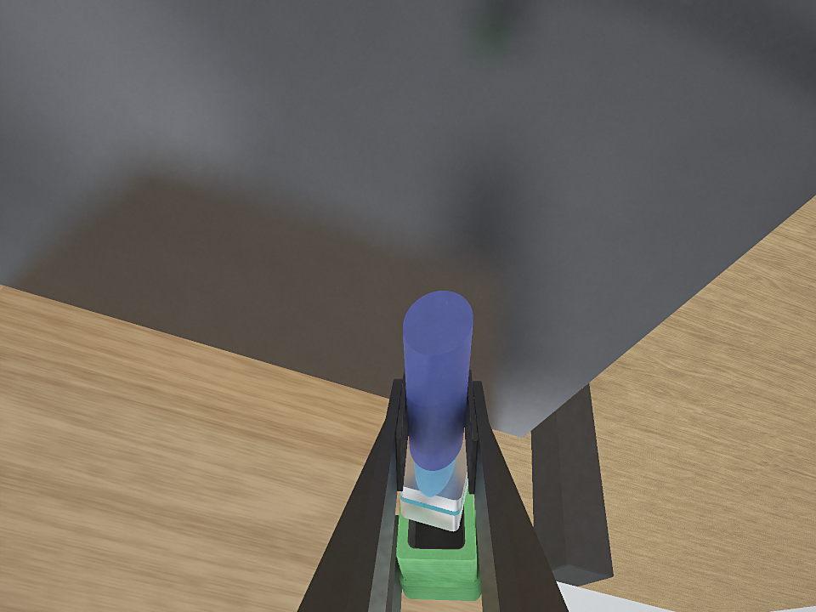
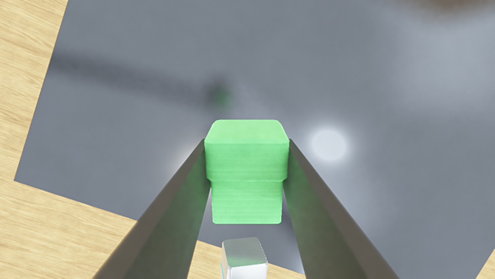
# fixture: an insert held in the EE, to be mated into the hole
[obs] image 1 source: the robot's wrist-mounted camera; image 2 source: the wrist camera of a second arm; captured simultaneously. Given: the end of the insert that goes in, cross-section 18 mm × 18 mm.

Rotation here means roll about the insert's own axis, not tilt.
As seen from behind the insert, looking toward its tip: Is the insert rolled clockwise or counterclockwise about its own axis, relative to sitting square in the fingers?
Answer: clockwise
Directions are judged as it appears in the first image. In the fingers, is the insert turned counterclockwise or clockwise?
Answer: clockwise
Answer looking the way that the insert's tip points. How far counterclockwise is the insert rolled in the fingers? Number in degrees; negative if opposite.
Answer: -13
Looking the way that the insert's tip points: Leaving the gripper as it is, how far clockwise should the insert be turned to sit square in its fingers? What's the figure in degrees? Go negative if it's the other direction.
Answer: -13
